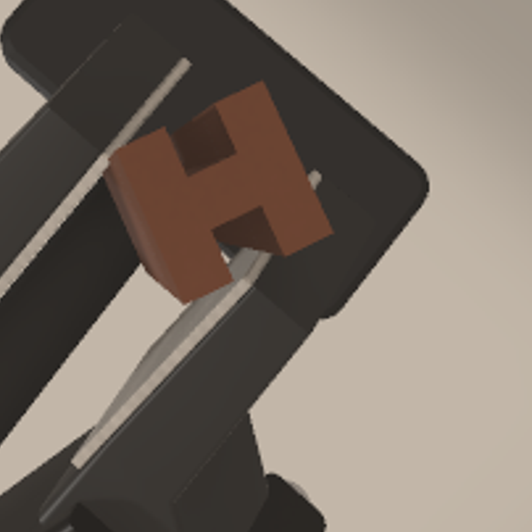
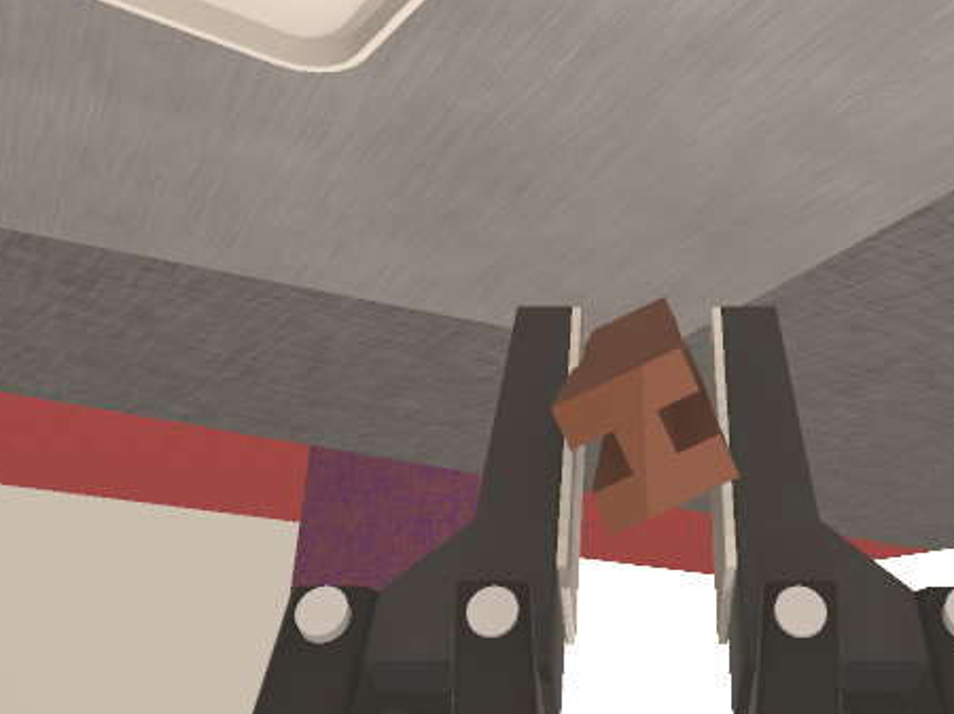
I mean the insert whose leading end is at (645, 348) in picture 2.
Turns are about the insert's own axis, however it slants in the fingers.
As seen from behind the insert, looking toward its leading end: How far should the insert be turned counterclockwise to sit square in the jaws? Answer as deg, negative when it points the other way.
-25
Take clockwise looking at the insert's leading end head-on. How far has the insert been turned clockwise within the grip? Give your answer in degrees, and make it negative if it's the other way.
25
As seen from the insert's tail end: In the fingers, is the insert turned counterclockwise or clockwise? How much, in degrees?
counterclockwise, 25°
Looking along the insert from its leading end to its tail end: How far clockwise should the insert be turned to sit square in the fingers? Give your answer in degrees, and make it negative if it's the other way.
-25
